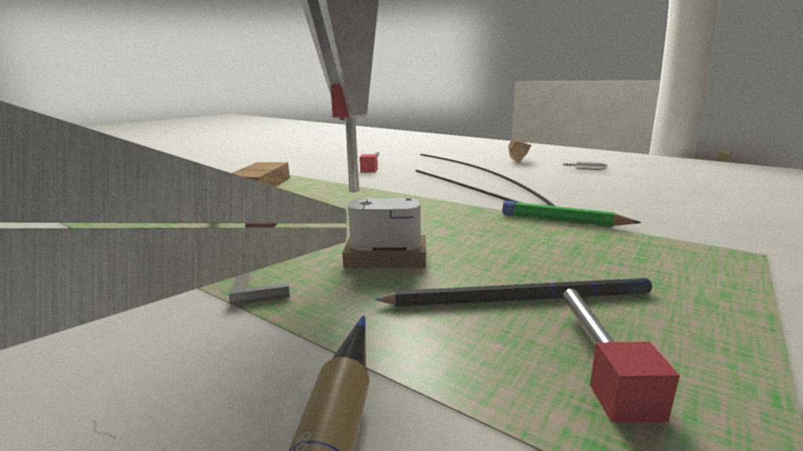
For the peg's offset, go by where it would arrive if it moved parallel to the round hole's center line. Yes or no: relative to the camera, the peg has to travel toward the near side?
Yes

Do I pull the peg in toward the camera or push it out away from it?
Pull it in toward the camera, 27.6 mm.

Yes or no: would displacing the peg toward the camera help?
Yes

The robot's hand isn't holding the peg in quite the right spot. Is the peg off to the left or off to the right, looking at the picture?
It's off to the left.
